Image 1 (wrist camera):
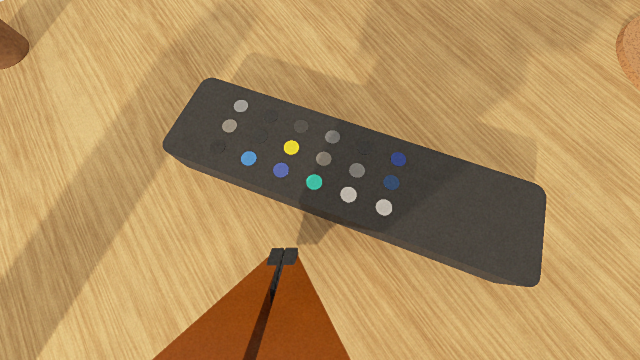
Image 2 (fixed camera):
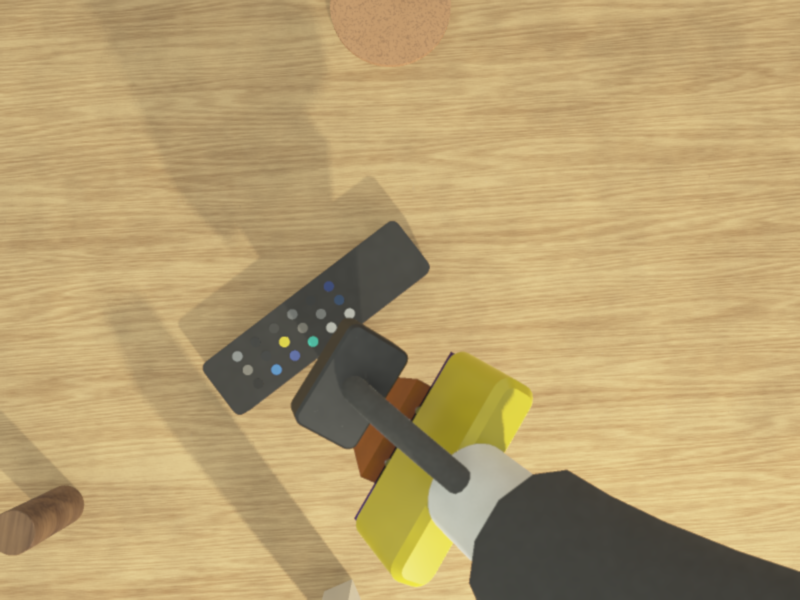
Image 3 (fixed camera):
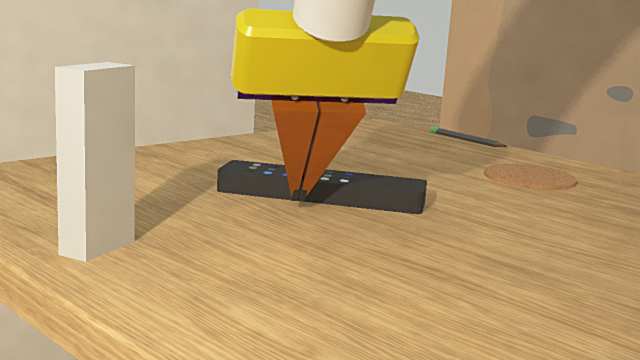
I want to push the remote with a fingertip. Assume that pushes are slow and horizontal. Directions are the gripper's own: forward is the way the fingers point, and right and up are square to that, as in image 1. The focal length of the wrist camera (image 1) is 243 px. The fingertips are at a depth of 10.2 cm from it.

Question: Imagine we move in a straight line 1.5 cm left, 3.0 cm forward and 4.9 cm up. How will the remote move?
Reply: It slides, and turns clockwise by about 20° (seen from above).

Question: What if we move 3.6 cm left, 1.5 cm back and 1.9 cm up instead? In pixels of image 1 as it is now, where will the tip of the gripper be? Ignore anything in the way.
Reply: [170, 240]
